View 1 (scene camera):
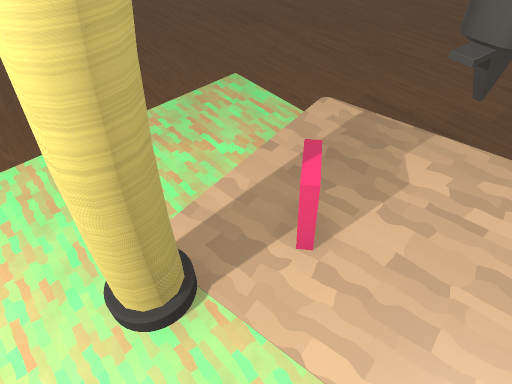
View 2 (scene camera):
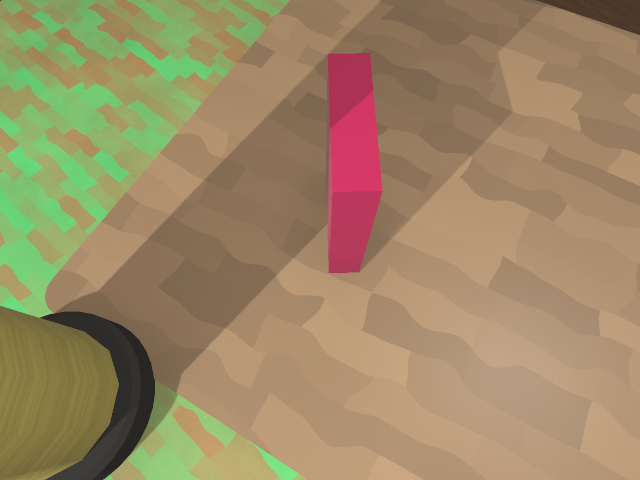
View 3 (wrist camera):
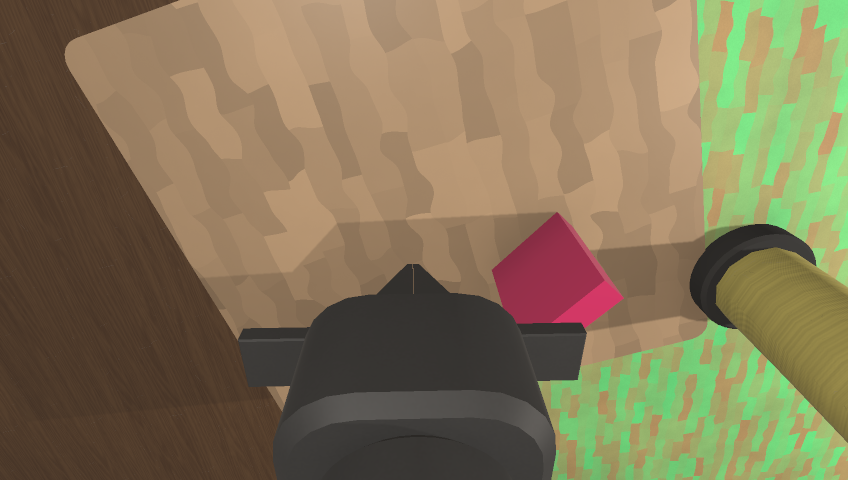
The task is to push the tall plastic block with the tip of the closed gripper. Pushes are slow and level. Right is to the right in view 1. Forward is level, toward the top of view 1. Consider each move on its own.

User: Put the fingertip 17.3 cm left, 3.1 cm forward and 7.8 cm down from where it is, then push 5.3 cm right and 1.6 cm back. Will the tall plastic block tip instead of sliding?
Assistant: Yes.

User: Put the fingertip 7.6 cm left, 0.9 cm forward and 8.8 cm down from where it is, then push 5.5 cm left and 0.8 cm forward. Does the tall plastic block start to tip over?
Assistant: Yes

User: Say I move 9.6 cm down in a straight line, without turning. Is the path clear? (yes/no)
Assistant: yes
